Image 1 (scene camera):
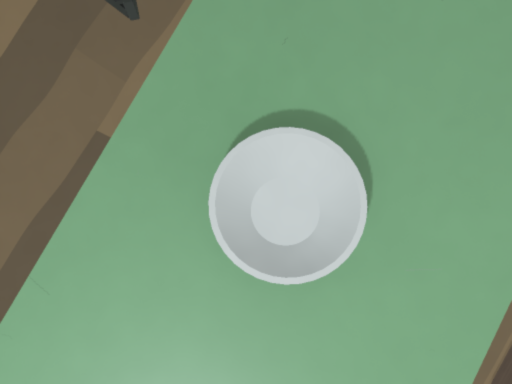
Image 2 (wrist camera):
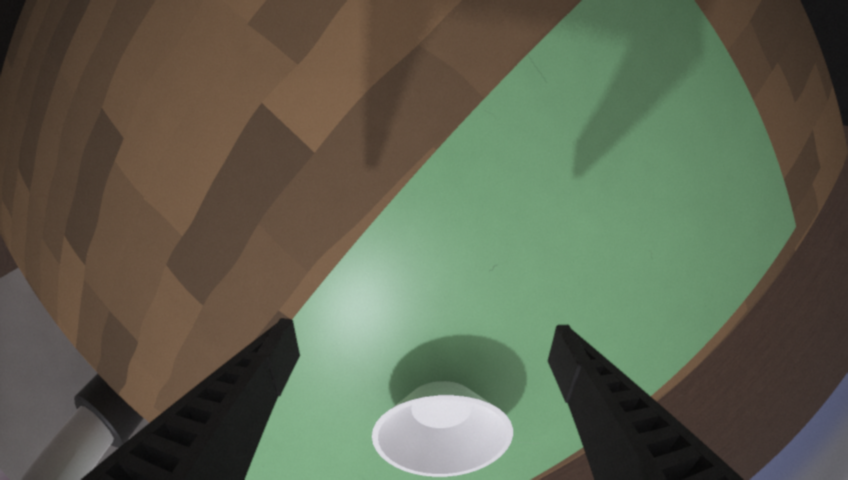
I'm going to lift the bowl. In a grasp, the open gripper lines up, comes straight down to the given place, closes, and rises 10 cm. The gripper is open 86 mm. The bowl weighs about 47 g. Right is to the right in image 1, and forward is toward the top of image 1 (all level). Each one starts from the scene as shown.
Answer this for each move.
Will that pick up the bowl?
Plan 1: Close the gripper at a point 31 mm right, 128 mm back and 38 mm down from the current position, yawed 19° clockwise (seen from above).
No
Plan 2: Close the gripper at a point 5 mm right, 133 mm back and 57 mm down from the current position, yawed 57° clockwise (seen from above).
No
